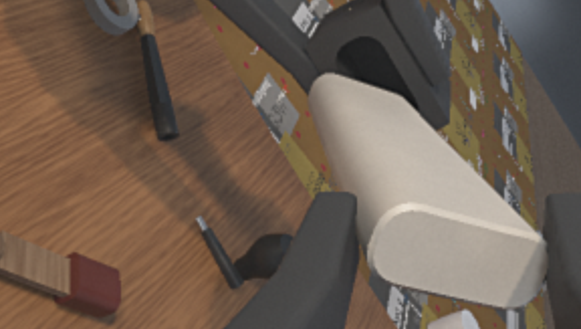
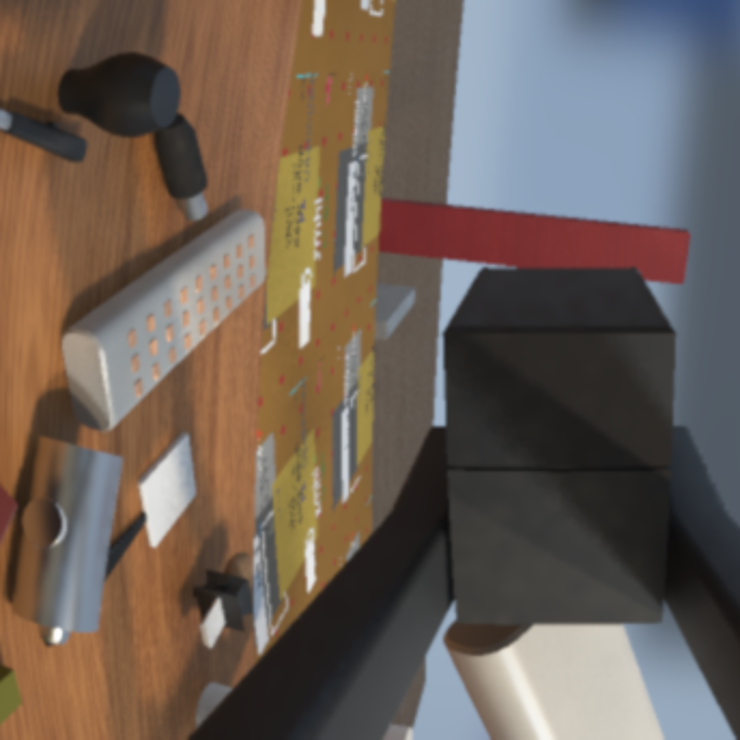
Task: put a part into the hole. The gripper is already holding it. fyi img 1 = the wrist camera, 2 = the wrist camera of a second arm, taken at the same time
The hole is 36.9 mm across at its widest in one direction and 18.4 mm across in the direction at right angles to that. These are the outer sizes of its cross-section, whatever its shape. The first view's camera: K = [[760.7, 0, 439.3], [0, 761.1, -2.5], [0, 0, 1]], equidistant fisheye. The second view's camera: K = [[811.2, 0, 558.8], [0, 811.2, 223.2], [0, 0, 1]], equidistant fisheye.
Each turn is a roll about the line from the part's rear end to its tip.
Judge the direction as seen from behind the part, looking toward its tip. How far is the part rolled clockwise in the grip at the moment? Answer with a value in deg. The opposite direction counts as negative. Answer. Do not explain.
20
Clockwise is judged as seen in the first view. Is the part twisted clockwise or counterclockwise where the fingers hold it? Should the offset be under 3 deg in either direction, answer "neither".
Clockwise
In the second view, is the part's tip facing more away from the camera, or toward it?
Toward
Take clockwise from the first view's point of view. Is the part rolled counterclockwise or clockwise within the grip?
Clockwise
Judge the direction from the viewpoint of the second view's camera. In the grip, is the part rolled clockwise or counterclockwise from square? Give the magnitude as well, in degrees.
Counterclockwise, 20 deg
